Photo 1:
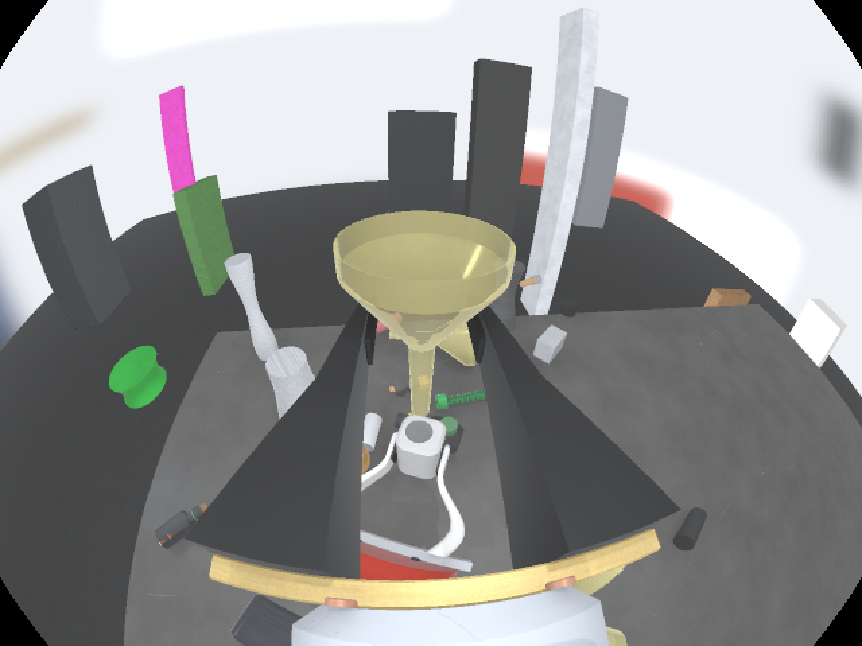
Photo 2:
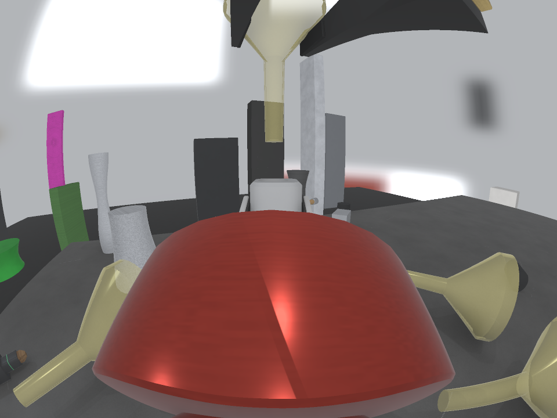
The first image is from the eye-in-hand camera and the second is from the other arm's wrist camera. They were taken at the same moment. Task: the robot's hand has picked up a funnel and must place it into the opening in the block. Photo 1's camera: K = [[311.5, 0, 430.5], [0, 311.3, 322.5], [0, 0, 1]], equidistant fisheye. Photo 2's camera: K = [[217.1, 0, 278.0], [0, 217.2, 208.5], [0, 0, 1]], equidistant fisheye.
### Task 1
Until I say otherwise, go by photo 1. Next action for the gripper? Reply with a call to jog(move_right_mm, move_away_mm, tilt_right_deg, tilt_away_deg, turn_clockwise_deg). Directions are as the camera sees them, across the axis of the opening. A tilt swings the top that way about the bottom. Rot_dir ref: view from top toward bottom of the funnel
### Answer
jog(-0.6, -0.4, 0, 0, 0)
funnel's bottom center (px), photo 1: (420,410)
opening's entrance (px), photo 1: (419,431)
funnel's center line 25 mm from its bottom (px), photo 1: (421,378)
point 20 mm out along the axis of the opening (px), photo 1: (419,411)
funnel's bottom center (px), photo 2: (274,141)
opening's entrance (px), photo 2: (273,180)
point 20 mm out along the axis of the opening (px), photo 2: (273,142)
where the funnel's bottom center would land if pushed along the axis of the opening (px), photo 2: (274,180)
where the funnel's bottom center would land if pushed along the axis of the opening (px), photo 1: (420,430)
